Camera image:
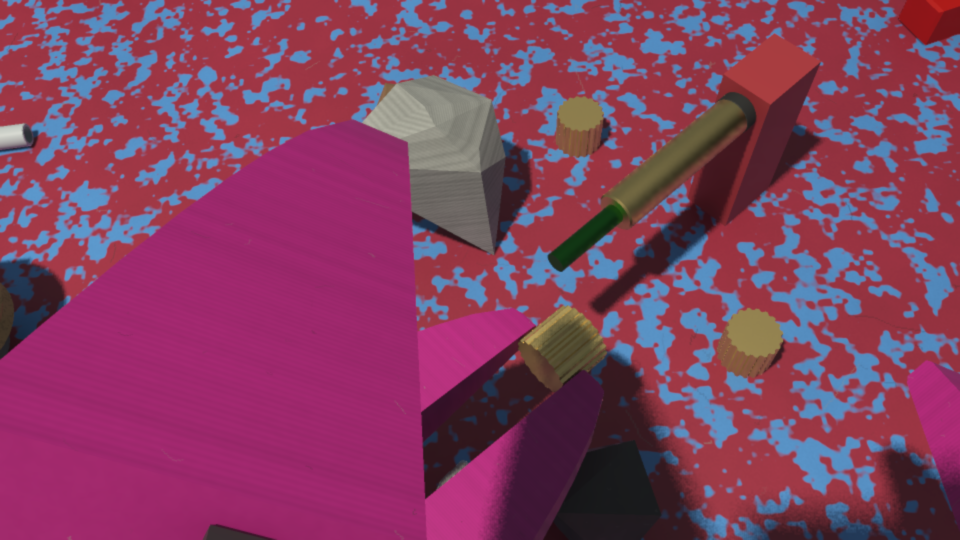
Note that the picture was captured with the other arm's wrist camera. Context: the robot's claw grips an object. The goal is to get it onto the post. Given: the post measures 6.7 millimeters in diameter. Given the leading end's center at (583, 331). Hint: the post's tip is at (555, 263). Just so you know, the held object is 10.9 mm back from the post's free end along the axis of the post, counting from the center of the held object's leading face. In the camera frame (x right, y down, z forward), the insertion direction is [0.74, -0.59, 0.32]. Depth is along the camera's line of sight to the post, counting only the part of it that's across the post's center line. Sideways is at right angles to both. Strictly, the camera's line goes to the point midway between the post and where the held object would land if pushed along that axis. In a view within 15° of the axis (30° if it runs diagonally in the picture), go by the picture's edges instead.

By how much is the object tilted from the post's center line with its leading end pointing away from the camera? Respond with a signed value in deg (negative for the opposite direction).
-1
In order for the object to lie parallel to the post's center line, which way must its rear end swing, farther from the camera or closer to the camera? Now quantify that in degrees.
1° closer
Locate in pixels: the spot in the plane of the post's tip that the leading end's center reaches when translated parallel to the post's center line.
(609, 308)
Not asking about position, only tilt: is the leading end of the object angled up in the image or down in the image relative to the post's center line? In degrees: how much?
1° down
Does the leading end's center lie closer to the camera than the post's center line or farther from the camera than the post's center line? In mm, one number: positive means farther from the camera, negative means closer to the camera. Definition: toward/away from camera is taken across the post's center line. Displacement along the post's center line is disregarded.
-7.8
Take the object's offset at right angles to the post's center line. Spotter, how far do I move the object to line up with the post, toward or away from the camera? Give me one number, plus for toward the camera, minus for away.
-7.8 mm
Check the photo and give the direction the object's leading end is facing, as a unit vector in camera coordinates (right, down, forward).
[0.76, -0.57, 0.31]
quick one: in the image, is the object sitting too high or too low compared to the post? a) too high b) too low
b
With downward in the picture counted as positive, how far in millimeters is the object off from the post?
+20.4 mm
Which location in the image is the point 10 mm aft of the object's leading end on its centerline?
(557, 353)
